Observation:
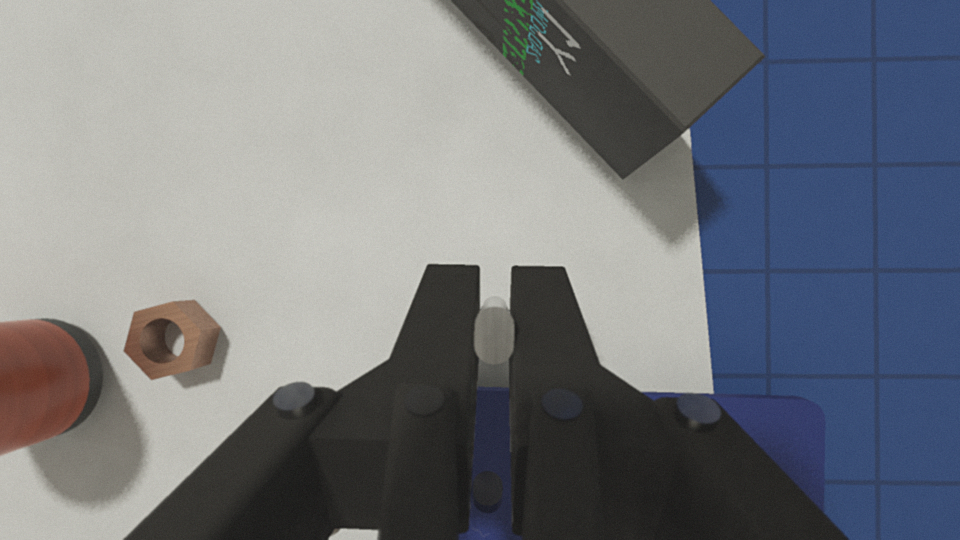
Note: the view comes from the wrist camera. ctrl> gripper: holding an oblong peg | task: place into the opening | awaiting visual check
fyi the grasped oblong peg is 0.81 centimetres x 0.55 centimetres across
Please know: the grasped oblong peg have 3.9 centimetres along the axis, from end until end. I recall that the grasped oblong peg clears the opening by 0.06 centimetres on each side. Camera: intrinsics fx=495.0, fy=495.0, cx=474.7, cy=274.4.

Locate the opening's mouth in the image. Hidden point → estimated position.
(487, 492)

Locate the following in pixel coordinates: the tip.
(494, 314)

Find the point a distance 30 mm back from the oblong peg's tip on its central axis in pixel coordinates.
(494, 328)

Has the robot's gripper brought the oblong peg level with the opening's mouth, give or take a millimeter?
yes

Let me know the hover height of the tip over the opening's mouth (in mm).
0.1 mm

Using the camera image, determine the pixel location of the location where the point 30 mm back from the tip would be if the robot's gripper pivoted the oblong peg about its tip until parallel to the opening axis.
(494, 328)

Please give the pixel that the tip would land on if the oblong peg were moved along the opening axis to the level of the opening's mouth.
(494, 314)

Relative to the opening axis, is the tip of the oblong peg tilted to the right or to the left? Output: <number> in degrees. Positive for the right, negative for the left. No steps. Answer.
0

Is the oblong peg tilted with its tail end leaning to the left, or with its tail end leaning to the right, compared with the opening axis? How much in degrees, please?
0°

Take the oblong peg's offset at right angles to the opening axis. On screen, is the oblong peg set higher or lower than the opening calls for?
higher

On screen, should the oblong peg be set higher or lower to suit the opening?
lower

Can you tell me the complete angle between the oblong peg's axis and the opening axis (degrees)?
0°
